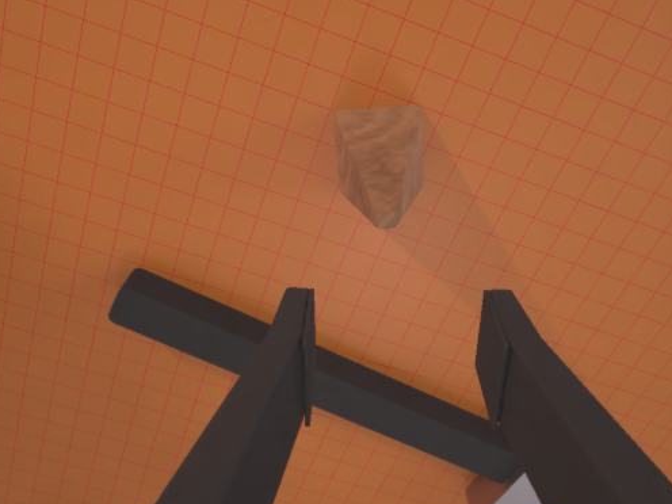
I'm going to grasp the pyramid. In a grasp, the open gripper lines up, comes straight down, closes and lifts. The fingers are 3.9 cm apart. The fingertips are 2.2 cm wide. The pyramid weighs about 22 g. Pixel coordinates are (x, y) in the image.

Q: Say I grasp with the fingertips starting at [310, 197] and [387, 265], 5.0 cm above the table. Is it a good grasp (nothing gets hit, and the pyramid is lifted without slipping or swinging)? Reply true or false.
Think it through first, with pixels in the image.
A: Way in: clear.
The fingers overlap it by 0.8 cm from their tips.
They meet a corner or a slope.
That's too steep for friction to hold.
Answer: false
